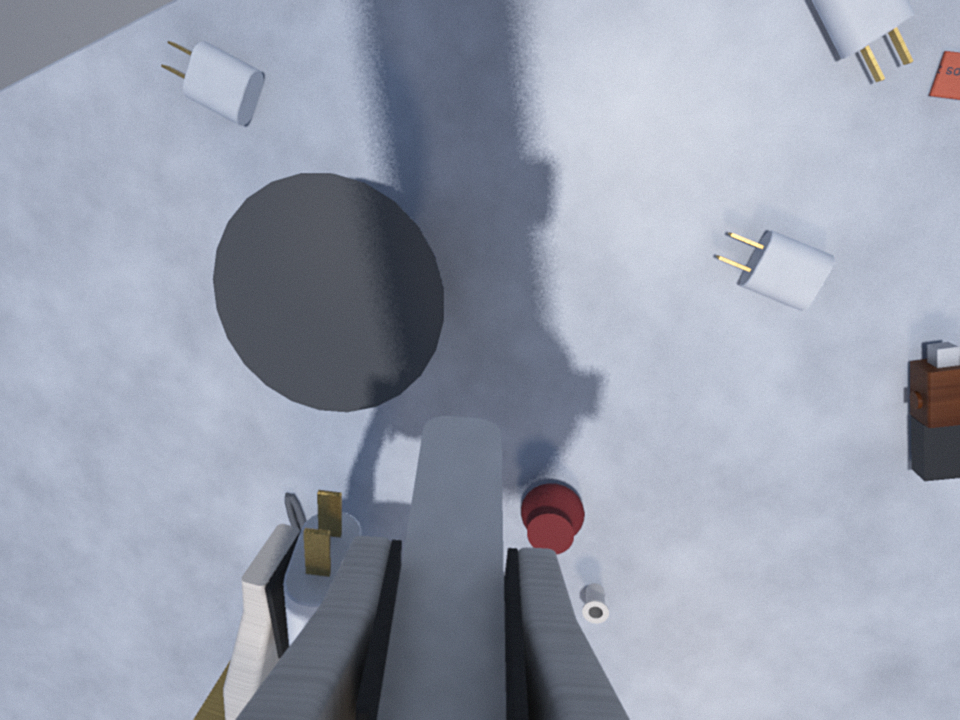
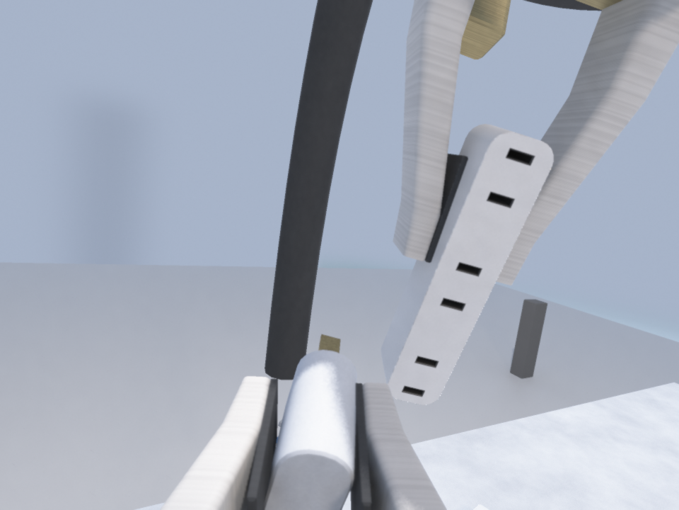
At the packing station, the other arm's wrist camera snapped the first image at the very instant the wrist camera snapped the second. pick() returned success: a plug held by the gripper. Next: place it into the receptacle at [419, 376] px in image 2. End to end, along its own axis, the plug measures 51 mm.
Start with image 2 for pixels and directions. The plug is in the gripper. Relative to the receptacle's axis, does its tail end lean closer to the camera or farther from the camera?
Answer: Farther

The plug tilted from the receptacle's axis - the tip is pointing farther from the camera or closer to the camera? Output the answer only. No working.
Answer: Closer

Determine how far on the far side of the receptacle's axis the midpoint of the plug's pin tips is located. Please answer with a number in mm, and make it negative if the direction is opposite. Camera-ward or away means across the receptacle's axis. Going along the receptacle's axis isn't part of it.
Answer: -16

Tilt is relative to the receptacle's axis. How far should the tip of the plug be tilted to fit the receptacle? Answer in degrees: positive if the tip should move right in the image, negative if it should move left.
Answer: -5°

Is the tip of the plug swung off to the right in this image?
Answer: Yes.

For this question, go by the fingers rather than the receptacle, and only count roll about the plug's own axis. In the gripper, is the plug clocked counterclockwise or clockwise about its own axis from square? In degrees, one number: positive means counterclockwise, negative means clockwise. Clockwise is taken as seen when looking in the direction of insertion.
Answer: -12

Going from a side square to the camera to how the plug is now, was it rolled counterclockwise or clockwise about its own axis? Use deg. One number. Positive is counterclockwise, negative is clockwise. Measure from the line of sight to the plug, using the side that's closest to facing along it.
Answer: -9

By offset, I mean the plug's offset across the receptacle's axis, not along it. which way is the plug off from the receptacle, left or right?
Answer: left

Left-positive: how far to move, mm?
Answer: -30 mm

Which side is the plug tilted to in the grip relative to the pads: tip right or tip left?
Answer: Right

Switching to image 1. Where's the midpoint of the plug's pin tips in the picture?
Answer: [323, 510]

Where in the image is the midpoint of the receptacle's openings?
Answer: [456, 508]

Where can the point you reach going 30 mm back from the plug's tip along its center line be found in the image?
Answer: [325, 580]

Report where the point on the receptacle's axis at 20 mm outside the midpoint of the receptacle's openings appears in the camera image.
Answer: [452, 561]

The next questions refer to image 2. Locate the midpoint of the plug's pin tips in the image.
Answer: [325, 353]

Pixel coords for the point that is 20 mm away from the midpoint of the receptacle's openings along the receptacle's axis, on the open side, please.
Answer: [432, 420]

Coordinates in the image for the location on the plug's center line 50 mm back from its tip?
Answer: [305, 496]

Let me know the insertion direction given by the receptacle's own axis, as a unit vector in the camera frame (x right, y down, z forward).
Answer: [-0.02, -0.38, 0.92]

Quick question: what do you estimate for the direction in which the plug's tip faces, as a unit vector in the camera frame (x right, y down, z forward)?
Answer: [0.06, -0.43, 0.90]

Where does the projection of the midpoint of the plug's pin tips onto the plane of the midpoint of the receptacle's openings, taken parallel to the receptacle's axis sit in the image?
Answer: [325, 349]

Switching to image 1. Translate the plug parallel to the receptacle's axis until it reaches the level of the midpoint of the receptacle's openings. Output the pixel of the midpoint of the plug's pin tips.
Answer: [322, 504]
